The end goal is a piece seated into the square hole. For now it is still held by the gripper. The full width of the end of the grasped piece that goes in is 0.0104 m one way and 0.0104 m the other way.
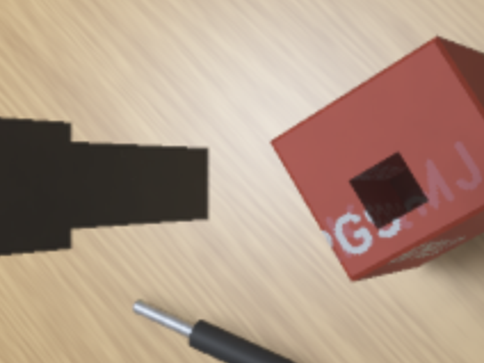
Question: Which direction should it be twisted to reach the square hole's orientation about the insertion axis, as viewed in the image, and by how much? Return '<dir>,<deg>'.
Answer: counterclockwise,31
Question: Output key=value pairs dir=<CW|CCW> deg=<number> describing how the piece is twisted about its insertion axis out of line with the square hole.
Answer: dir=CW deg=31
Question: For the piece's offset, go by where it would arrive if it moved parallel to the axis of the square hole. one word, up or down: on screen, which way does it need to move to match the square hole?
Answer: down
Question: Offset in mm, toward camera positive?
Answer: -7.8 mm
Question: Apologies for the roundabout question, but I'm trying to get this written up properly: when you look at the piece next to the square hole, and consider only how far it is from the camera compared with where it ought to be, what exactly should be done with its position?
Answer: Move it closer to the camera
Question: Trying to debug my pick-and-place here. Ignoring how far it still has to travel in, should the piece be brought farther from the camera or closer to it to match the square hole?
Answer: Closer
